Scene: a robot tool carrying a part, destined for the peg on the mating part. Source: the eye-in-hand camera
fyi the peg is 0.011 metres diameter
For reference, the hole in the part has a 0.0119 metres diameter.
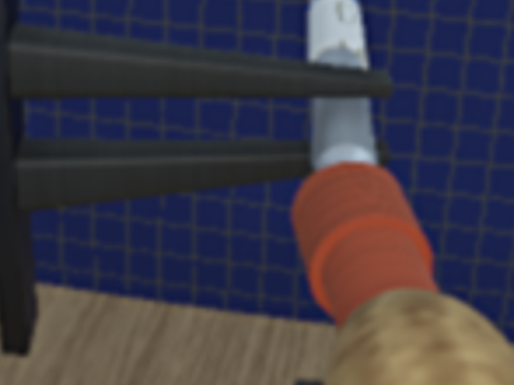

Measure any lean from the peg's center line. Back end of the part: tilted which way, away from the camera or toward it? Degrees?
Away from the camera, 2°
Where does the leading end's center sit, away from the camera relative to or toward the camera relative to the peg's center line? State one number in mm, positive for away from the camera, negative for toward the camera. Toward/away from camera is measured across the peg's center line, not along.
5.0
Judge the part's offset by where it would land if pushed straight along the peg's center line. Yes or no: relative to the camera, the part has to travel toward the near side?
Yes
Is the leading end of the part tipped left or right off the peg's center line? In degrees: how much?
8° left
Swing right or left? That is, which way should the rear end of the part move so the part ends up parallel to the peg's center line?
Left
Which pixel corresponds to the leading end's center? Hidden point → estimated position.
(348, 211)
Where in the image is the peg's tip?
(346, 179)
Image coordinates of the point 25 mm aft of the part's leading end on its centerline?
(377, 286)
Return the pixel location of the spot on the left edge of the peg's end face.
(325, 180)
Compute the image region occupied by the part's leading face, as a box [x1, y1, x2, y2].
[292, 159, 403, 260]
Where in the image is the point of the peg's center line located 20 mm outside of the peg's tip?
(350, 232)
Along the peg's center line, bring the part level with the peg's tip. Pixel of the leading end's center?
(347, 205)
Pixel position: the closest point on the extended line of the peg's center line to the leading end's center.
(346, 184)
